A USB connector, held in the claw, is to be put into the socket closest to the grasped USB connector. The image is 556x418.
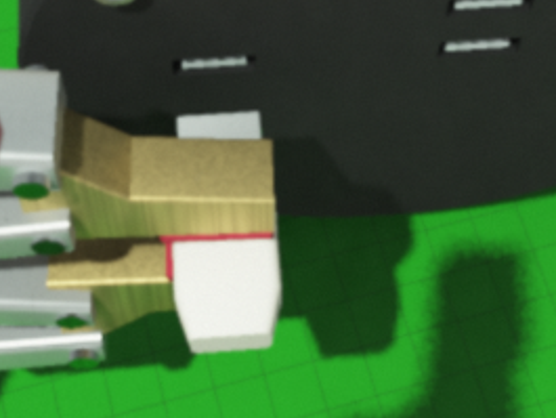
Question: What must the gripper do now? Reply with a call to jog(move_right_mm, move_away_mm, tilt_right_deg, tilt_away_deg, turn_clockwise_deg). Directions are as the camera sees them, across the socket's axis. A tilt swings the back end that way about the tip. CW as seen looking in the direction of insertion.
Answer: jog(-0.2, 0.0, 0, 0, 0)
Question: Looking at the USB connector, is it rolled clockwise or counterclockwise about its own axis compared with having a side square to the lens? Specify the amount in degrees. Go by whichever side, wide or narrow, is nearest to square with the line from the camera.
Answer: Counterclockwise, 0.6°
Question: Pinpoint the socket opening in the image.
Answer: (214,65)
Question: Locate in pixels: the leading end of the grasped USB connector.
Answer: (218,120)
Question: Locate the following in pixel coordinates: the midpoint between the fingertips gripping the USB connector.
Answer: (273,224)
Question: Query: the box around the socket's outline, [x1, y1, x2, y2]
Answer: [171, 54, 256, 76]
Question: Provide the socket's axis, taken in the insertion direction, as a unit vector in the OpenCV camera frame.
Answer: [-0.09, -0.87, 0.49]
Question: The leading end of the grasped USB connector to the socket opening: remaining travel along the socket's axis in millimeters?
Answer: 9.1 mm
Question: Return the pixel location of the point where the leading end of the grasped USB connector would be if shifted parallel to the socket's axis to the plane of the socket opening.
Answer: (215,65)
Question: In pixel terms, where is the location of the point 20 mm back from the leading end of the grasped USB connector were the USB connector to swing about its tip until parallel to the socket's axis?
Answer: (226,248)
